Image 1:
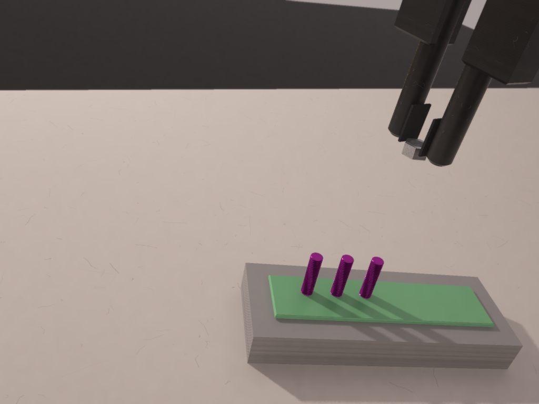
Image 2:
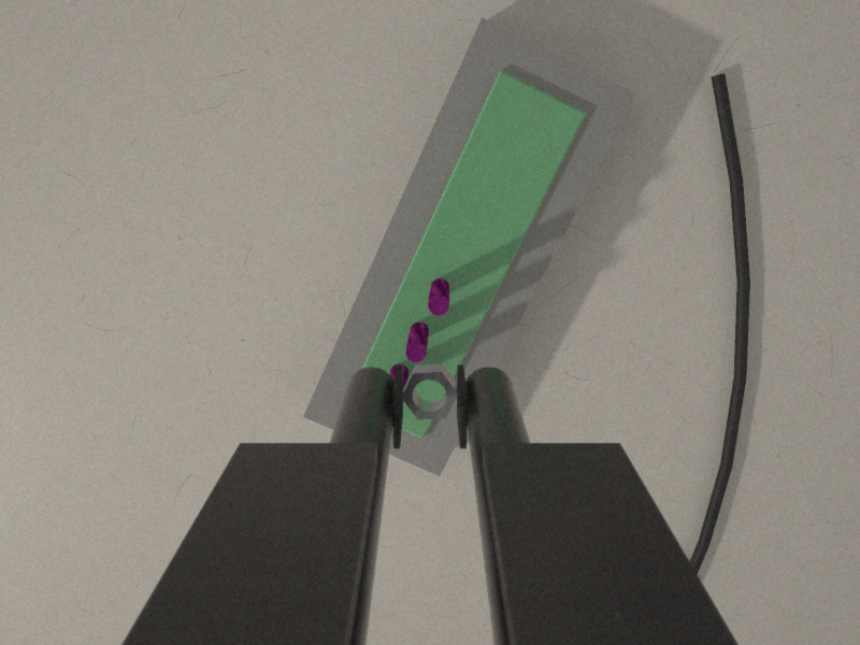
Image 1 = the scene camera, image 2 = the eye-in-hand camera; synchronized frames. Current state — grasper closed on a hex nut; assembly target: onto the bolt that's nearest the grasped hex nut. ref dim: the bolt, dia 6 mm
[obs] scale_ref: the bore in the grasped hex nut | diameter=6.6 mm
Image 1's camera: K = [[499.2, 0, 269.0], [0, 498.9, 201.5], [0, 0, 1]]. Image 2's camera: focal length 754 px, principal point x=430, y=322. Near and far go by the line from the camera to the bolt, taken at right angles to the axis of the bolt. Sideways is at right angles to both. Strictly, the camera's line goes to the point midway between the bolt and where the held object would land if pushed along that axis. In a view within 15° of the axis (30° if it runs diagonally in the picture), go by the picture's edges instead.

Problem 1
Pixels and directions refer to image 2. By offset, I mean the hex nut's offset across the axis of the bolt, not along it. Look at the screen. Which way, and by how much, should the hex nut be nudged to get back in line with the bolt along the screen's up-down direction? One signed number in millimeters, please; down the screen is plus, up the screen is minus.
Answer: -2.4 mm

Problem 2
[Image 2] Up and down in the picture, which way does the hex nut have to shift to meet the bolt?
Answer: Up
